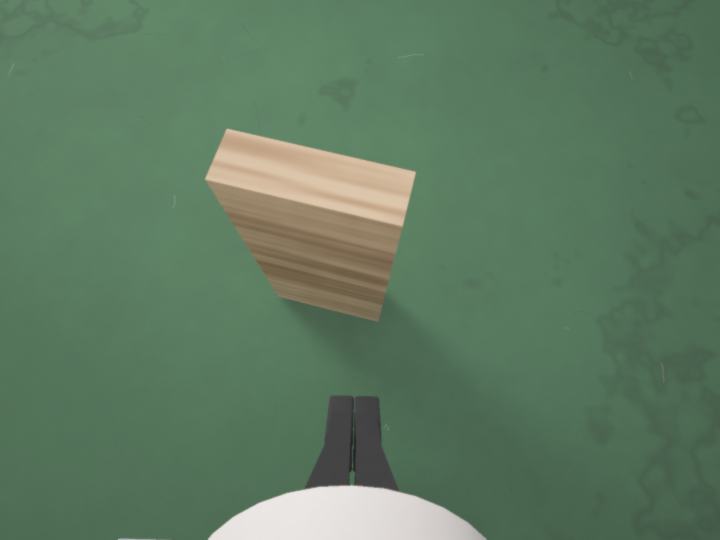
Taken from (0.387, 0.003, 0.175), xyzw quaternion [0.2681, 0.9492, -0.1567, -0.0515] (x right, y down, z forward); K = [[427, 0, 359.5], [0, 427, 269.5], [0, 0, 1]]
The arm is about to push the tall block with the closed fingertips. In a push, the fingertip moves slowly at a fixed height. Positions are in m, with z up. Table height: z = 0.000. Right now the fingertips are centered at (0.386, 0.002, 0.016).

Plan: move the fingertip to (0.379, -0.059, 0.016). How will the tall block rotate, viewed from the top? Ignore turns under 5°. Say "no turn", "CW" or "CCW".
CW

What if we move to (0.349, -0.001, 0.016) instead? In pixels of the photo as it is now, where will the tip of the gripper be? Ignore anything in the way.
(436, 349)

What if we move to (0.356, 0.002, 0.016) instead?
(424, 367)
